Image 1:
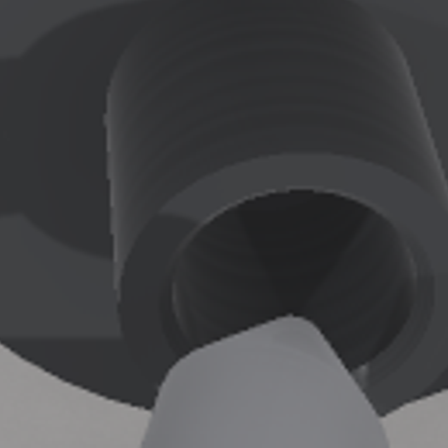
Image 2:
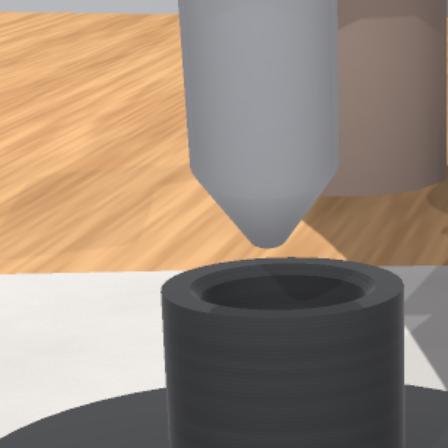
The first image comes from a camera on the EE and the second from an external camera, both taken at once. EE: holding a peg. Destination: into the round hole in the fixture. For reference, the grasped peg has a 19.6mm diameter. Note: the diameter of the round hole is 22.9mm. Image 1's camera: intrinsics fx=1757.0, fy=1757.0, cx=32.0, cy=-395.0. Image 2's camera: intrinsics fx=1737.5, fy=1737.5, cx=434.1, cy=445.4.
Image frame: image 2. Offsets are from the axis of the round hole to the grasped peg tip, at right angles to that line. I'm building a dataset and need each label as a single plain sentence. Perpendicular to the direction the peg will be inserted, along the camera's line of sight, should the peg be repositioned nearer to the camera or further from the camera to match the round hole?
It should be repositioned further from the camera.
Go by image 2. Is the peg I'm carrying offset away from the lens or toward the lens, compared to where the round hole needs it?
It's offset toward the lens.
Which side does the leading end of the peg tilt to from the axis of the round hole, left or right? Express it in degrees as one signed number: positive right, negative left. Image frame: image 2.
0
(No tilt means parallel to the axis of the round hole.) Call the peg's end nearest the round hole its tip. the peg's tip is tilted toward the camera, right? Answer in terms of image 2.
no
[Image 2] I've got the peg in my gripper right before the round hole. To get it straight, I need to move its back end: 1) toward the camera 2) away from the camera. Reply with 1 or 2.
2
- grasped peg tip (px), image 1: (296, 339)
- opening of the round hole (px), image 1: (296, 300)
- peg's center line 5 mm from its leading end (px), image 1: (285, 379)
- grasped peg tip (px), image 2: (268, 239)
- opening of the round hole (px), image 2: (282, 285)
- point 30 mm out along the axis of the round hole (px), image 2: (276, 64)
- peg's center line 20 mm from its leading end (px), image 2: (262, 105)
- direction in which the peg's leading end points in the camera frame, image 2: [-0.02, 0.79, 0.61]
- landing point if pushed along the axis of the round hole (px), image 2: (269, 287)
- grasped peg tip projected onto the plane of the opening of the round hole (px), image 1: (285, 284)
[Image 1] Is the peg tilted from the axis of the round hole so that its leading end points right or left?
right
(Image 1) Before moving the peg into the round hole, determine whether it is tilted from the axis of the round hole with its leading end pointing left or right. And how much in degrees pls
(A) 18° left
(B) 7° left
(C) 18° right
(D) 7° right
C
